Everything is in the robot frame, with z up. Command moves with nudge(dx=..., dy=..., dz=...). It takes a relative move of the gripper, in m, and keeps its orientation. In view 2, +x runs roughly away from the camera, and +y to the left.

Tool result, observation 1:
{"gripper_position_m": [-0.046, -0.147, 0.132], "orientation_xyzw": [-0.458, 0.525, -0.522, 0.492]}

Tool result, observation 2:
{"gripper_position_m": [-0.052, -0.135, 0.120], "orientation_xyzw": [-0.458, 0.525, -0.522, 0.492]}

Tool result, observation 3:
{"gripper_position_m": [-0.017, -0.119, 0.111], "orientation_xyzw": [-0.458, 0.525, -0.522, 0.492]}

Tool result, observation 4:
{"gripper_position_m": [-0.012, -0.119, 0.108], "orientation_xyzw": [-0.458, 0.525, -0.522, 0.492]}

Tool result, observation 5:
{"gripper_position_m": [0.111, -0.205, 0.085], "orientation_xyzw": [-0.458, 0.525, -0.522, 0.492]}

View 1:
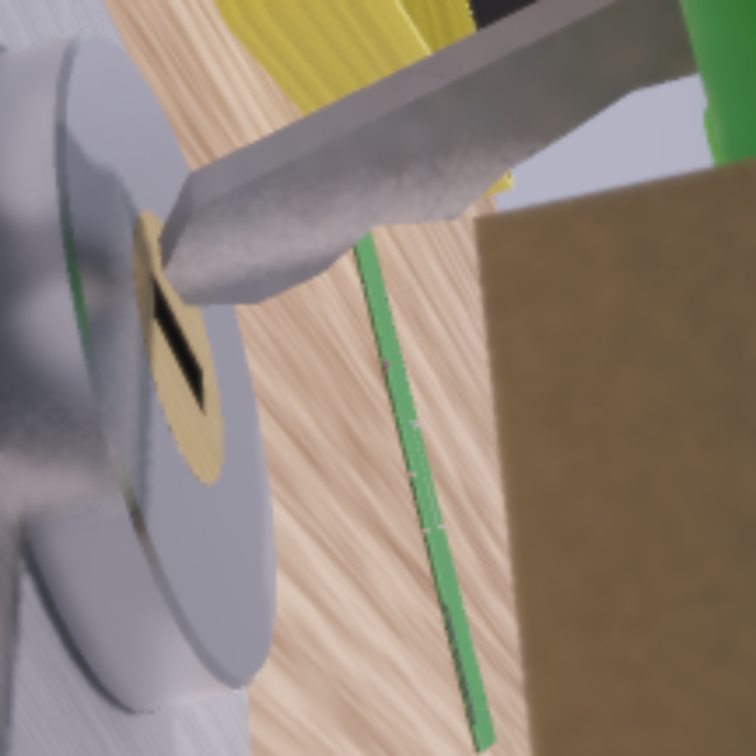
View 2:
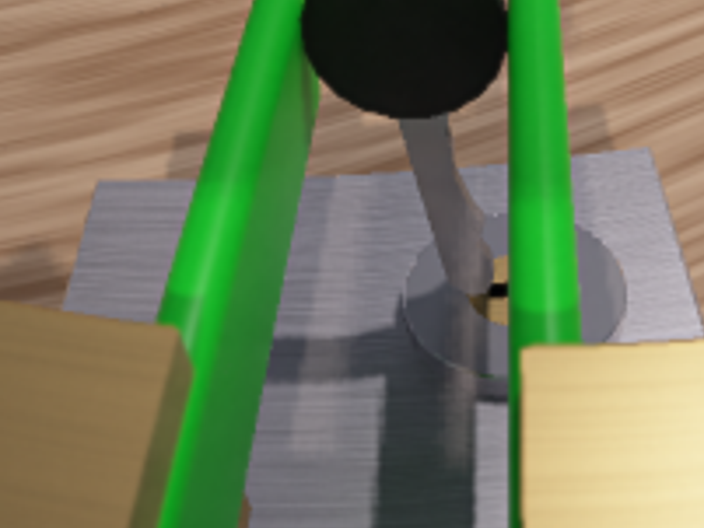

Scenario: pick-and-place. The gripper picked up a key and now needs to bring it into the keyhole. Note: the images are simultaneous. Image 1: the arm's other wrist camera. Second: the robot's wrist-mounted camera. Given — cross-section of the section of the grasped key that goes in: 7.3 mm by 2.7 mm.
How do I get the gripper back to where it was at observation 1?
nudge(dx=-0.157, dy=0.058, dz=0.047)
